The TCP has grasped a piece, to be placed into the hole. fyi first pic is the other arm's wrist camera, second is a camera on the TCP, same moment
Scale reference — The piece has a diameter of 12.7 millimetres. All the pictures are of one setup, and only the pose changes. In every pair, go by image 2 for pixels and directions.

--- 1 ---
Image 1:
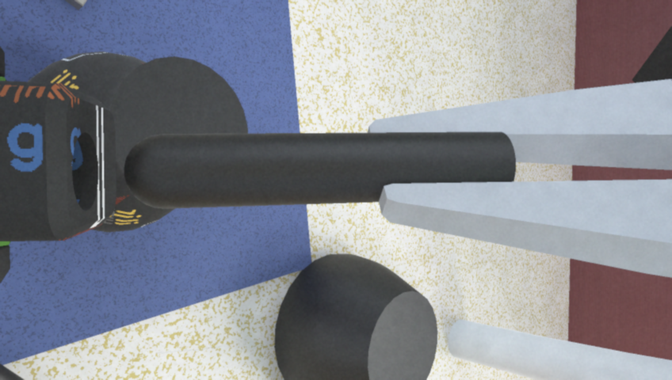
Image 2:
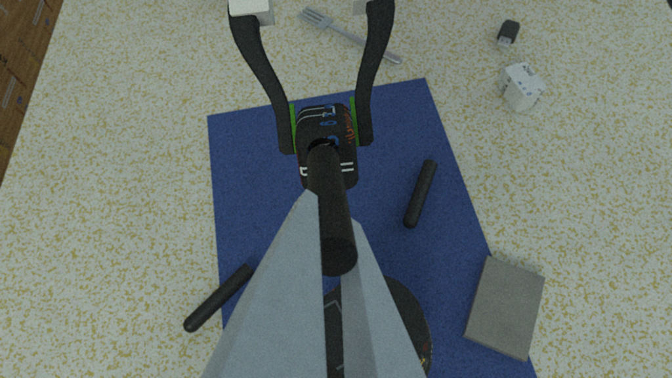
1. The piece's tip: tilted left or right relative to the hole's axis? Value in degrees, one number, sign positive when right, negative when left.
-2
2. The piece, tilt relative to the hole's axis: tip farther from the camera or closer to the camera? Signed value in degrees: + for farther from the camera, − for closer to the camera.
2

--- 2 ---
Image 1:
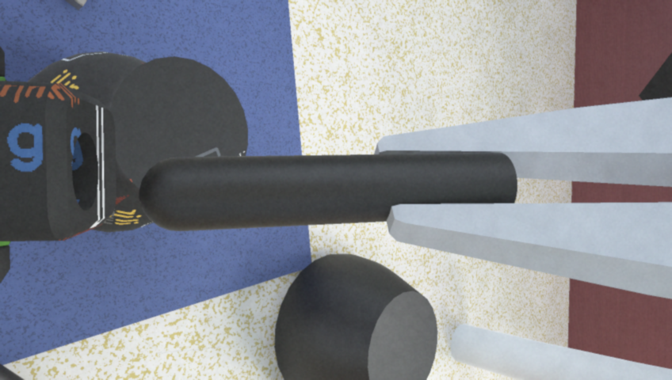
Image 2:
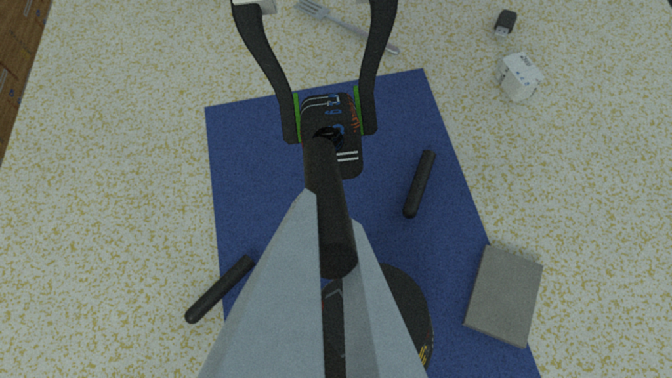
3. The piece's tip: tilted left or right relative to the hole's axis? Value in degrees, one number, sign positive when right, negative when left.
-2
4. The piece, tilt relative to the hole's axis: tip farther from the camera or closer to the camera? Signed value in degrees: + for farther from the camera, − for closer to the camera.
-2

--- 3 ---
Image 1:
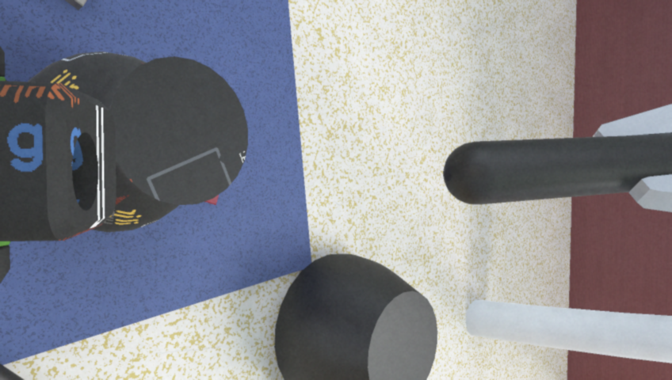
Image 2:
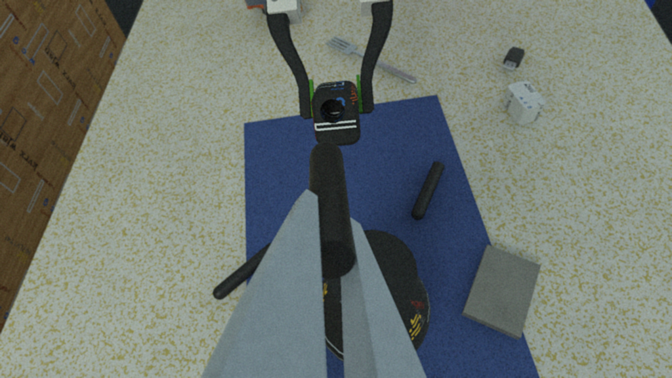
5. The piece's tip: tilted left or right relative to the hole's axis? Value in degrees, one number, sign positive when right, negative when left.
-4
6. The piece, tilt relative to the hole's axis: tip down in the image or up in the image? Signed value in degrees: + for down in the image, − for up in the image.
-6

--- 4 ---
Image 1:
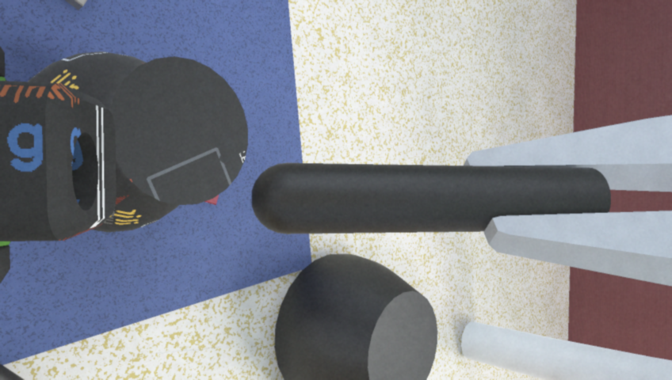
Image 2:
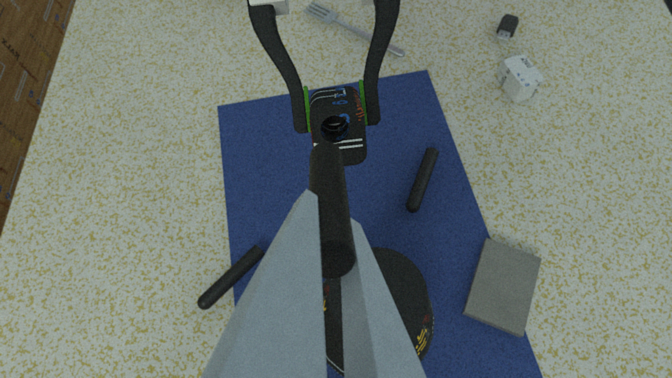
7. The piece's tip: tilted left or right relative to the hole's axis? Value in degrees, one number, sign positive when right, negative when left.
0
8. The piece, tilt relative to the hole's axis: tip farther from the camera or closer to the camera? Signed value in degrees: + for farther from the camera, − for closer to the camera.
0
